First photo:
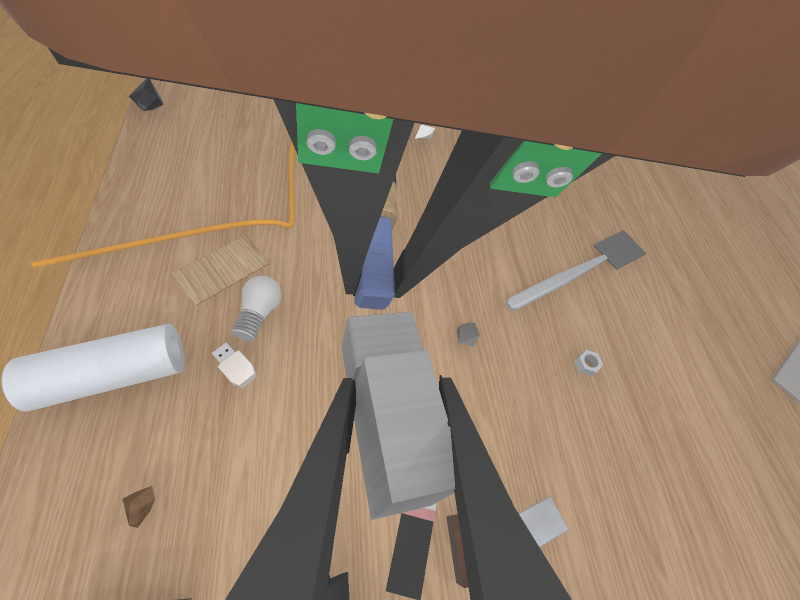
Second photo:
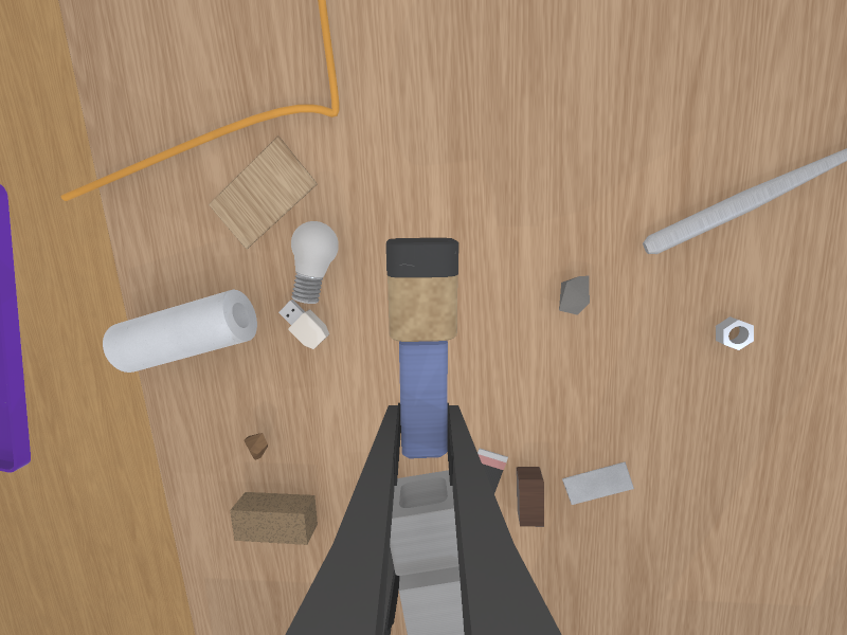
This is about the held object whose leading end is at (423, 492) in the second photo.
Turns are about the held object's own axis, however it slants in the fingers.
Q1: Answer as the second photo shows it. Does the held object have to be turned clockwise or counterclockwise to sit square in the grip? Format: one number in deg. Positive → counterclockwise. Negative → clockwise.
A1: -12.2
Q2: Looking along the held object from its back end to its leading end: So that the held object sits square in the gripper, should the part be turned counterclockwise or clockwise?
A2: counterclockwise
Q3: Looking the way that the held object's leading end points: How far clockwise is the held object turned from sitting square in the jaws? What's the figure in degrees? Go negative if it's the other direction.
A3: 12.2
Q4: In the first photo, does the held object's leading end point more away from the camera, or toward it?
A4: away
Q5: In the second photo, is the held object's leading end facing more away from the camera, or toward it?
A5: toward
